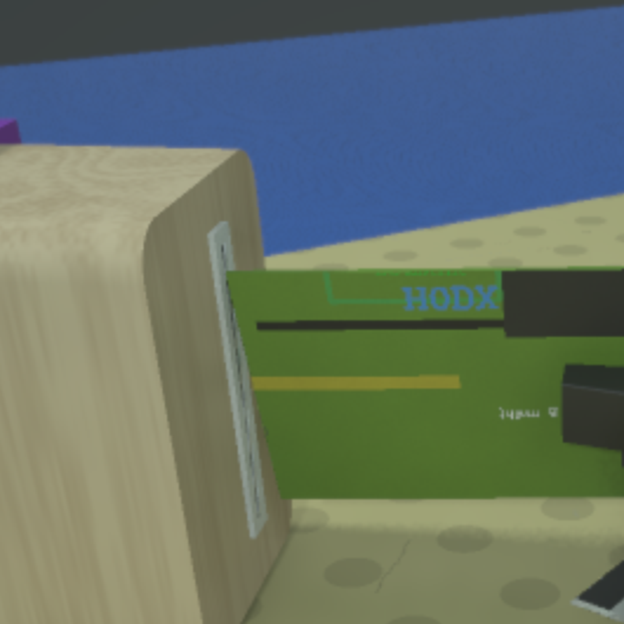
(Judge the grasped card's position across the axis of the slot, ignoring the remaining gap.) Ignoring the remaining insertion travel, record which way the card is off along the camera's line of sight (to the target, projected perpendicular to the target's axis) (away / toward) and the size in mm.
Toward, 2.2 mm
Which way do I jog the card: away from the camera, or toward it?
away
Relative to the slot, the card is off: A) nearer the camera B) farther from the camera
A
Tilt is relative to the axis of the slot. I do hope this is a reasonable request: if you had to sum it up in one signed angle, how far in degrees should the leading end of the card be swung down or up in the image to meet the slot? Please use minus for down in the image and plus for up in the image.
+3°
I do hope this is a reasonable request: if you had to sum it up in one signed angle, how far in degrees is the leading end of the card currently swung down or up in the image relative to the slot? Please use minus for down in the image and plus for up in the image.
-3°
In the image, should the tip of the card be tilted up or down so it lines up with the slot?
up
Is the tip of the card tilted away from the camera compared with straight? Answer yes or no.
no
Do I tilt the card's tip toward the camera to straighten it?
No.
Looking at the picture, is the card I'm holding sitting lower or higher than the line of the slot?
lower
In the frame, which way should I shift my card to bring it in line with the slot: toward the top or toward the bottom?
top
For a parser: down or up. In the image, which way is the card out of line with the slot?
down
